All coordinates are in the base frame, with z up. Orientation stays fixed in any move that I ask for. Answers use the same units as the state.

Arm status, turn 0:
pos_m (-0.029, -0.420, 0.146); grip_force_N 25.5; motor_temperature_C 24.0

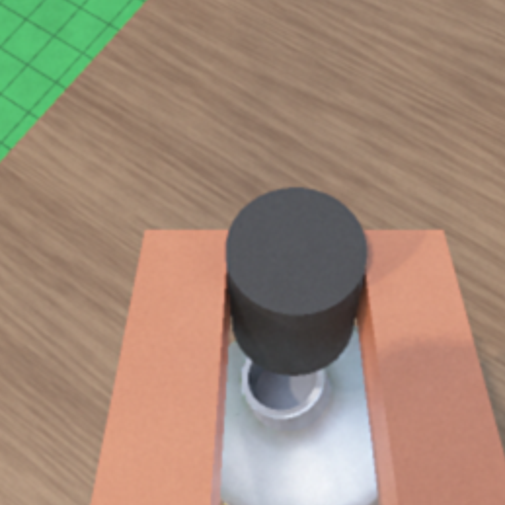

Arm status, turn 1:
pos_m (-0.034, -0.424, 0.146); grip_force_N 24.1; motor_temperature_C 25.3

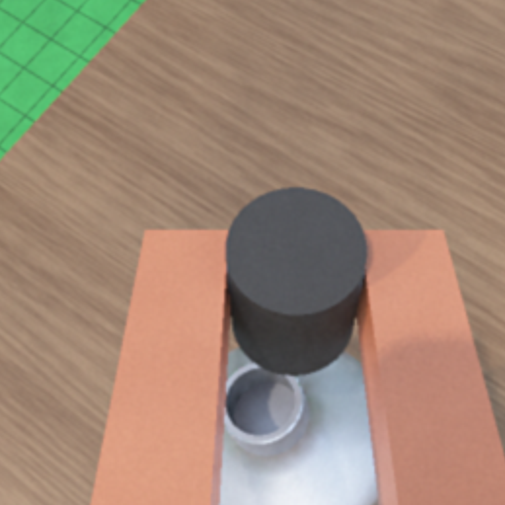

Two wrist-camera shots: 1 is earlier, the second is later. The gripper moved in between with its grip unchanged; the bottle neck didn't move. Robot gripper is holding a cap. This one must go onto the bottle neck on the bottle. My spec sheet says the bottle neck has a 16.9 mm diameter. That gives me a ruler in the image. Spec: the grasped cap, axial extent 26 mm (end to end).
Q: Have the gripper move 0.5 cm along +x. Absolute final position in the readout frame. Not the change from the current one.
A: (-0.029, -0.424, 0.146)

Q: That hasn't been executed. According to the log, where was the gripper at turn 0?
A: (-0.029, -0.420, 0.146)
